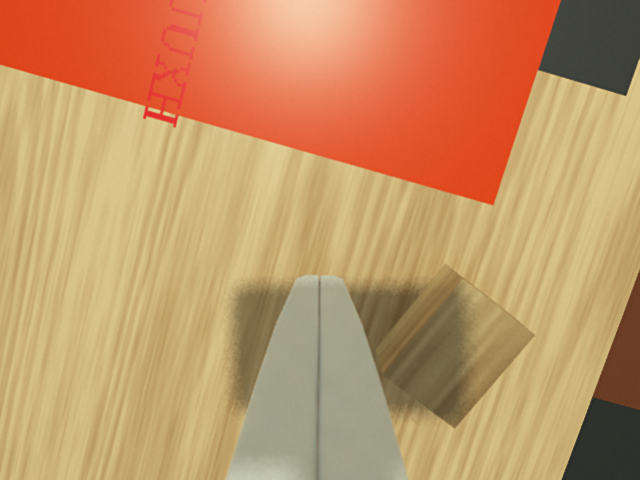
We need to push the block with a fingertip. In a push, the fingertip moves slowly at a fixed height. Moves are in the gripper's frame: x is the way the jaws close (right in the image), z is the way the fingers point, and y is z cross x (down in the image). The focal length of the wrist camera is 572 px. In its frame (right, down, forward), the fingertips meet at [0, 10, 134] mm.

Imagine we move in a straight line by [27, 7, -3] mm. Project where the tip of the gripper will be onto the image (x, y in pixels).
[435, 315]

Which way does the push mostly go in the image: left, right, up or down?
right

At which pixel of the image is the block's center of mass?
[449, 342]

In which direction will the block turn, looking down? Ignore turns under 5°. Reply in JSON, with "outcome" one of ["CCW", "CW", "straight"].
{"outcome": "CW"}

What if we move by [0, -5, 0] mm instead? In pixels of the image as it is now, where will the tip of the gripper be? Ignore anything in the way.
[321, 262]
